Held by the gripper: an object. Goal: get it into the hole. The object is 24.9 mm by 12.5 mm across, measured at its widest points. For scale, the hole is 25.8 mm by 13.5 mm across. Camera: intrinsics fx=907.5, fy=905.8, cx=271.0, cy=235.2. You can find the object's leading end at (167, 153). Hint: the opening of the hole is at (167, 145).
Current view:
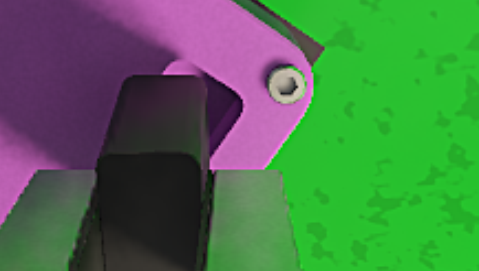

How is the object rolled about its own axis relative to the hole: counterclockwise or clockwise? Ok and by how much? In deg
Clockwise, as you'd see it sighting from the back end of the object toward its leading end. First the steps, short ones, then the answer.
Across its leading end, its midline runs from (125, 153) to (209, 153)
Matched to the hole, that would run from (131, 131) to (202, 175)
So it's rolled about 35° counterclockwise
Answer: 35 degrees counterclockwise

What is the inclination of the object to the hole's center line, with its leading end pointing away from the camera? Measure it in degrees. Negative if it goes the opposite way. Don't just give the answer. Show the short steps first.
Leading end at (167, 153)
20 mm back along its center line: (157, 214)
If it were straight, that would be at (167, 204)
The difference has a component of 10.2 px away from the camera
At about 7.01 px/mm, that's 10.2 / 7.01 = 1.5 mm
Its back end leans asin(1.5 / 20) = 4° that way, so its leading end points toward the camera
Answer: -4
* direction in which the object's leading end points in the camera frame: [-0.04, -0.48, 0.88]
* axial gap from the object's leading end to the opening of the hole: 3.6 mm
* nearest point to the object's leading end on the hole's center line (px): (167, 153)
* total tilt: 5 degrees
